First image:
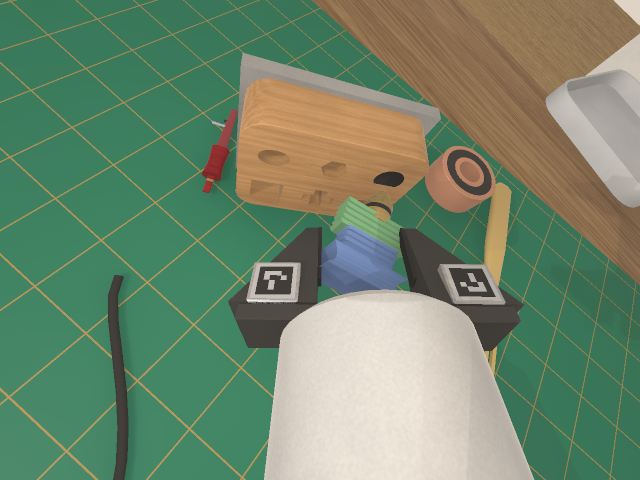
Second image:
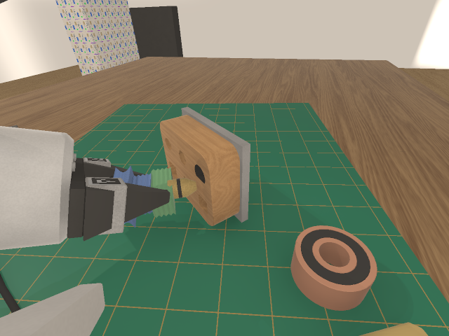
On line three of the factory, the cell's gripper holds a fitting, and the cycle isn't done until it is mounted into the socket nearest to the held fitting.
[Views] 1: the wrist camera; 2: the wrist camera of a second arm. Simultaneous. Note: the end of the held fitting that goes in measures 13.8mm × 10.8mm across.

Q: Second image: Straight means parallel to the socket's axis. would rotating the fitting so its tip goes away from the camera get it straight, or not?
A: yes

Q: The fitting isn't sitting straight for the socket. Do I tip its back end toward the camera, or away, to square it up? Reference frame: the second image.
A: Toward

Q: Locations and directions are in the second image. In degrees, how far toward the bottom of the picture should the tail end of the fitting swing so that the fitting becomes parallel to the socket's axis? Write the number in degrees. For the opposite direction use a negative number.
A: 14

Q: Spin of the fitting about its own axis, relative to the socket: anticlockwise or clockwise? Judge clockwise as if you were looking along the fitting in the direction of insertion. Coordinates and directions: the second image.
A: Clockwise

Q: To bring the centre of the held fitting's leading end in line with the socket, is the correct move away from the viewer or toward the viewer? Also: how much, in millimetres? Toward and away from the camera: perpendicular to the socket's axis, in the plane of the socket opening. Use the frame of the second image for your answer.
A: 4.3 mm toward
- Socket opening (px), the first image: (388, 180)
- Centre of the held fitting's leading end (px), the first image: (382, 195)
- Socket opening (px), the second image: (199, 174)
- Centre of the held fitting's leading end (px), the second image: (196, 185)
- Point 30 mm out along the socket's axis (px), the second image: (158, 190)
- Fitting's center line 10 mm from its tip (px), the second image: (181, 187)
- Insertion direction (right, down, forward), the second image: [0.83, -0.33, 0.45]
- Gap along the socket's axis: 4.0 mm
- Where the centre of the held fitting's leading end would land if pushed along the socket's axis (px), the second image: (201, 183)
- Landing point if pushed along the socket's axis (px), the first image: (382, 188)

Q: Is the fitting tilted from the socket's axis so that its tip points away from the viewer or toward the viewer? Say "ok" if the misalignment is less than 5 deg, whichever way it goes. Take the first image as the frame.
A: Away

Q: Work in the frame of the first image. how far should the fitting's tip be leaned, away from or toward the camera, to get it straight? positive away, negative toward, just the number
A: -12°
